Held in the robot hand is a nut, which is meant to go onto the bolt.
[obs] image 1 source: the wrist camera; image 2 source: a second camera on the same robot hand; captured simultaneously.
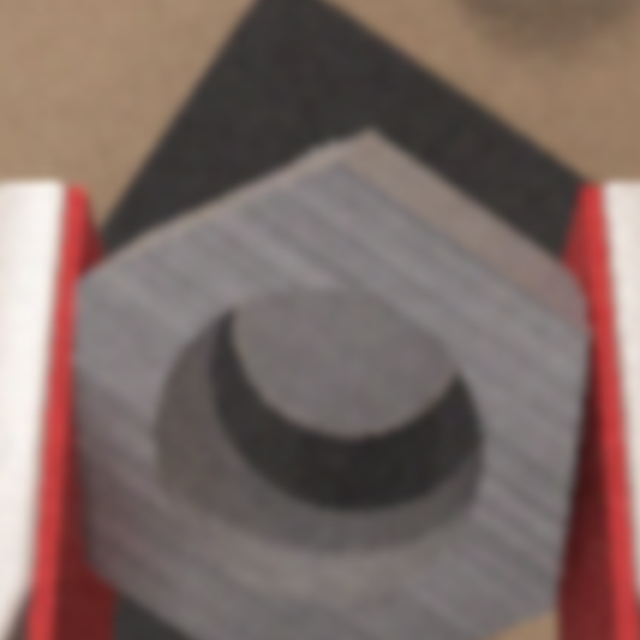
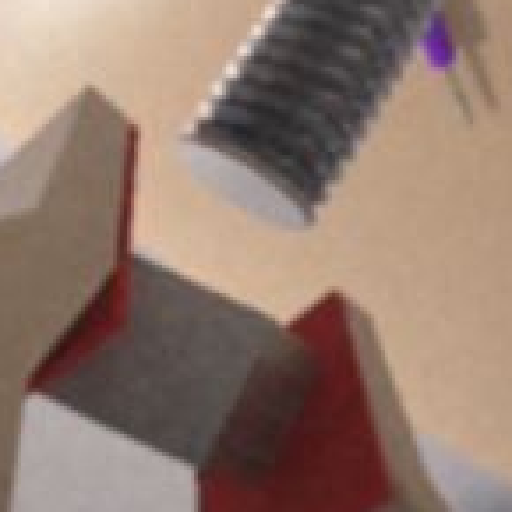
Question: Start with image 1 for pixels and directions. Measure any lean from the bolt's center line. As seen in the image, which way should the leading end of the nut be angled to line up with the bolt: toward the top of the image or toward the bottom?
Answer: bottom
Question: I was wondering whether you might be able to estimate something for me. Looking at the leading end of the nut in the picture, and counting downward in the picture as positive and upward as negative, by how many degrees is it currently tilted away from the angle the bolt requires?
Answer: -2.4°
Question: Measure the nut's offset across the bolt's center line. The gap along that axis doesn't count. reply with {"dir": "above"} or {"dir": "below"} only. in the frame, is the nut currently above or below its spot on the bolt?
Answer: {"dir": "below"}
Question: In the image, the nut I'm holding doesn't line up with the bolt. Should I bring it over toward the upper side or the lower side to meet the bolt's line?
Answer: upper
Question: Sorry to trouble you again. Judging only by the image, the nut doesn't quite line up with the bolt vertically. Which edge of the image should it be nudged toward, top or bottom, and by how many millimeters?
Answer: Top, 0.9 mm
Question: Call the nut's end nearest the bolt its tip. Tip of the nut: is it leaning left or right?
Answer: Right.
